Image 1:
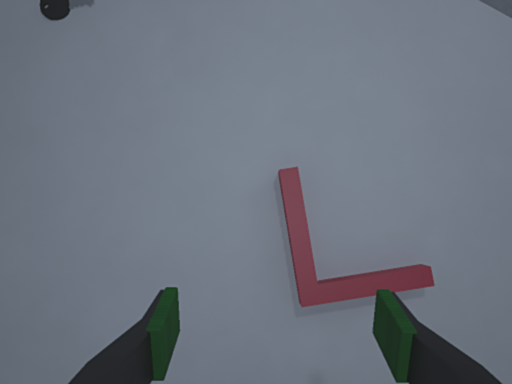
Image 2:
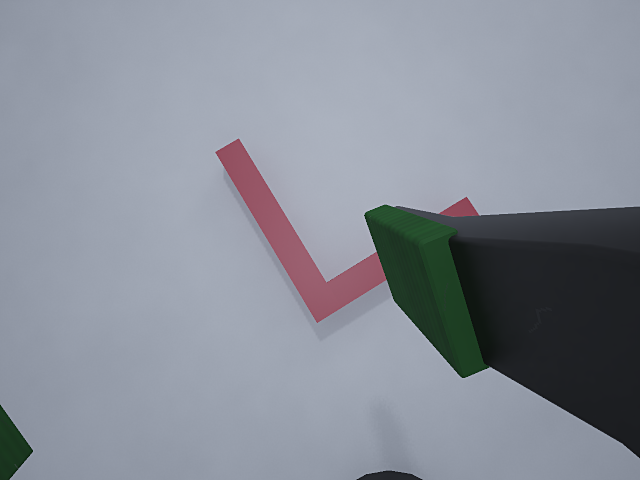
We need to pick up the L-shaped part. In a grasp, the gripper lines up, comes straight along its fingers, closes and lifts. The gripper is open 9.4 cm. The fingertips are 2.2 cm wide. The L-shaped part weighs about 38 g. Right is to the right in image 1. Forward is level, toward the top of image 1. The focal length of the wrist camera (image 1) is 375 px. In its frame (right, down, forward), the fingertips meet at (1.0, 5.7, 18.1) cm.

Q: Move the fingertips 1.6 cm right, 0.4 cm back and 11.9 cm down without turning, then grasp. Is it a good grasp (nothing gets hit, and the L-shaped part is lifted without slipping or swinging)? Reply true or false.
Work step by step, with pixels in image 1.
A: Open fingertips: (229, 280) and (347, 281)
Their height above the table: -1.6 cm
Way in: a finger hits the L-shaped part at (359, 298).
Answer: false

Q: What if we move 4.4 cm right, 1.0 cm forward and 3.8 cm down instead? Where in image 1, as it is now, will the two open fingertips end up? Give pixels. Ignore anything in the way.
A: (268, 277) and (429, 279)

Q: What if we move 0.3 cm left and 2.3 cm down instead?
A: (182, 299) and (354, 301)

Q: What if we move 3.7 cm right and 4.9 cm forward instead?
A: (254, 208) and (445, 209)

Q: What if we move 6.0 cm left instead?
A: (56, 309) and (250, 311)

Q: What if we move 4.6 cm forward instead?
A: (181, 214) and (371, 216)

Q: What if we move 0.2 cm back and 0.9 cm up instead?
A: (175, 318) and (380, 320)

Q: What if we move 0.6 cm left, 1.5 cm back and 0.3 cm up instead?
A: (165, 342) and (364, 344)
